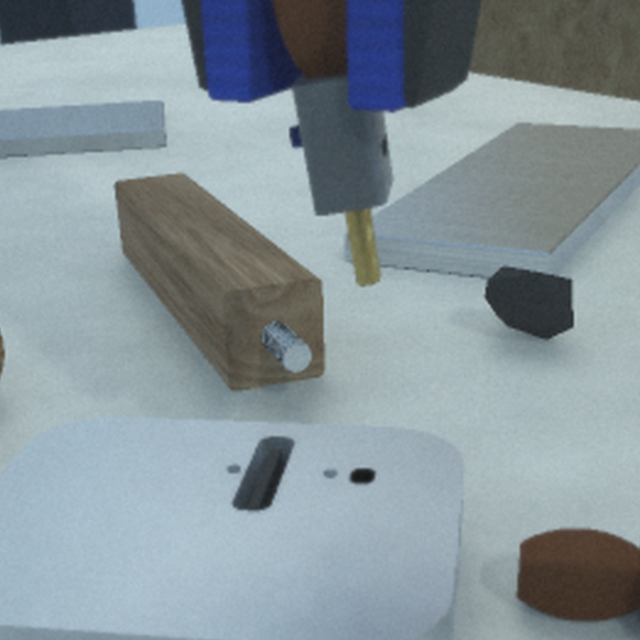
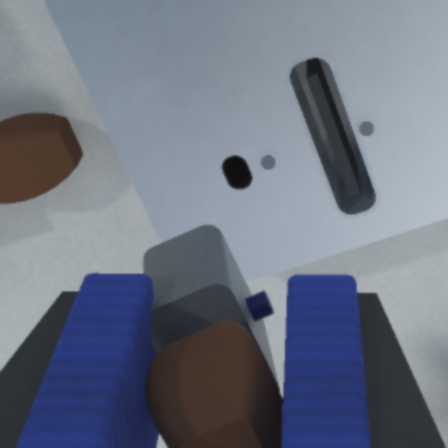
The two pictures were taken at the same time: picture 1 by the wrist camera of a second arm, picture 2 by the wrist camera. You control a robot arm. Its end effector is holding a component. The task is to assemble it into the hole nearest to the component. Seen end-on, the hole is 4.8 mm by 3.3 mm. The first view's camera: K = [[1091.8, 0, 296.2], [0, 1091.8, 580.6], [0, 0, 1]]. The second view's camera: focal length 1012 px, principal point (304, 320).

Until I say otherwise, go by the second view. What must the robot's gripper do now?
Tilt the component's tail end 7.5 degrees left and 5.1 degrees away from the camera, pivoting on its leading end. Move the component 2.8 mm right and 2.0 mm away from the camera. Then guide it straight in.
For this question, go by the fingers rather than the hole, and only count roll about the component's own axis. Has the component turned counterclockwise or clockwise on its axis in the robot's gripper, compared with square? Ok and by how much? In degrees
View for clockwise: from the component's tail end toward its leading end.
22.1 degrees counterclockwise
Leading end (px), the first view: (369, 280)
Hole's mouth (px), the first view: (362, 476)
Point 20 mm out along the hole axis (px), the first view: (361, 344)
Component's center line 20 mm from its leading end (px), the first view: (342, 114)
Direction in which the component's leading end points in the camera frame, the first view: [0.19, 0.83, 0.52]
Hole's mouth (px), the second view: (237, 172)
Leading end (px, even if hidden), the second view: (199, 252)
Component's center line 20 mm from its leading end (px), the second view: (210, 334)
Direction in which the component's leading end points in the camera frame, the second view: [-0.14, -0.45, 0.88]
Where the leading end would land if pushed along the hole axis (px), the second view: (219, 155)
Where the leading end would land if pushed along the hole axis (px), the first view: (369, 487)
